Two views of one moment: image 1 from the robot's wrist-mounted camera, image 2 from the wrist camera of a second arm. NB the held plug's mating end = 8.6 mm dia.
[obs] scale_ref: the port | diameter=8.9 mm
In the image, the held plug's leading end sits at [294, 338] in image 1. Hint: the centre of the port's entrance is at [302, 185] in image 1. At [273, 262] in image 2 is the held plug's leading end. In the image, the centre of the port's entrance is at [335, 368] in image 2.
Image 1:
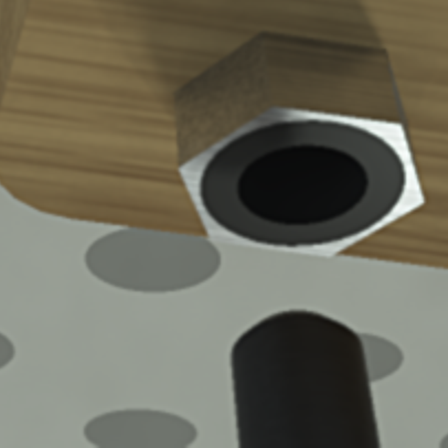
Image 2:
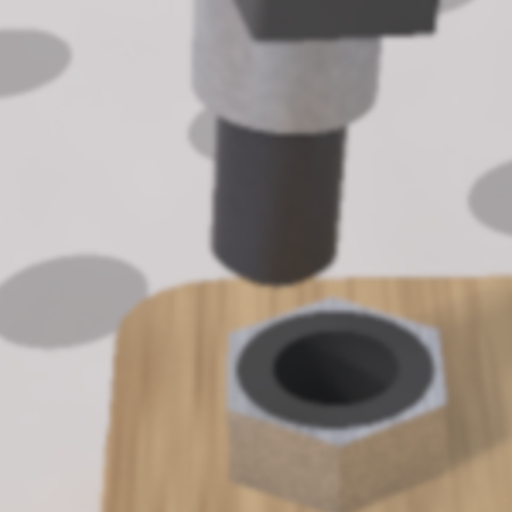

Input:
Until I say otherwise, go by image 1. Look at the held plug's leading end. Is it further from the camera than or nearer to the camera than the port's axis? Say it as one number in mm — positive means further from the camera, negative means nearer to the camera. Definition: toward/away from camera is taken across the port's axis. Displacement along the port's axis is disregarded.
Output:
3.9
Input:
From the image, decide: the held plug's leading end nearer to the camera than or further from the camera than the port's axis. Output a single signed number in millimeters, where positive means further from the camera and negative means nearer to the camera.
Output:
3.9
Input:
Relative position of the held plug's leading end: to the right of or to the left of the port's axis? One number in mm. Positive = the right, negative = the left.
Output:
-1.8
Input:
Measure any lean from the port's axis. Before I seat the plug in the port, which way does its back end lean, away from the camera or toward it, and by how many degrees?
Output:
Toward the camera, by 4 degrees.
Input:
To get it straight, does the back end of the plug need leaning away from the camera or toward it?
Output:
Away from the camera
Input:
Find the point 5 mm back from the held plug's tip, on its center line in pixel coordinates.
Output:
[303, 407]
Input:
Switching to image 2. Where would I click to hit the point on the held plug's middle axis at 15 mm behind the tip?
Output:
[285, 72]
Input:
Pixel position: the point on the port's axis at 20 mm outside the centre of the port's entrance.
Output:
[336, 128]
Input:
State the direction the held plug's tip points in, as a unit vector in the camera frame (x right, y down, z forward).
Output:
[-0.18, 0.81, 0.55]
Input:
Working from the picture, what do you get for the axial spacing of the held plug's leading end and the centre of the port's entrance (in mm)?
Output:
9.0 mm
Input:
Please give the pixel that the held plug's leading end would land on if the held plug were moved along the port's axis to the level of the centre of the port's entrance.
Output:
[274, 367]
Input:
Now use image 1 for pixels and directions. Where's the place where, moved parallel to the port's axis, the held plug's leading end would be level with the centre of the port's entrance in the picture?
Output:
[280, 221]
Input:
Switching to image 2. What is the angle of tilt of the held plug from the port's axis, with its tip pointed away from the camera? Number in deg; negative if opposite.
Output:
-1
